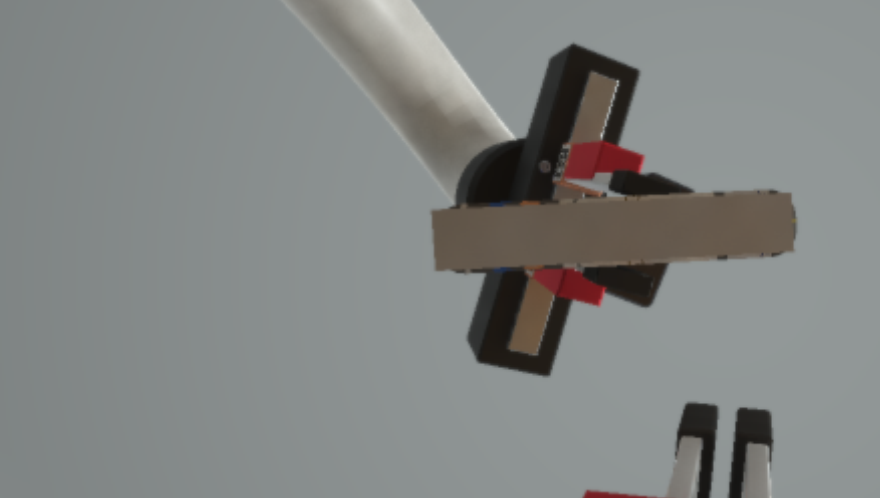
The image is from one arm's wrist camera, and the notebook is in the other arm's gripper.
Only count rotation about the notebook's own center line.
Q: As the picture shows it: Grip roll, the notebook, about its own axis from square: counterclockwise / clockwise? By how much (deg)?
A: Counterclockwise, 20°
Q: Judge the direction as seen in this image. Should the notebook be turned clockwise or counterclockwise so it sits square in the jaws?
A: Clockwise
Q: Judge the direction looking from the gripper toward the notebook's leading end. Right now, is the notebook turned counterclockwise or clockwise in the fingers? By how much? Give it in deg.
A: Clockwise, 20°
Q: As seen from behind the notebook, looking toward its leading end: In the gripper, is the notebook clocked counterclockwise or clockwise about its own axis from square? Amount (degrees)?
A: Clockwise, 20°
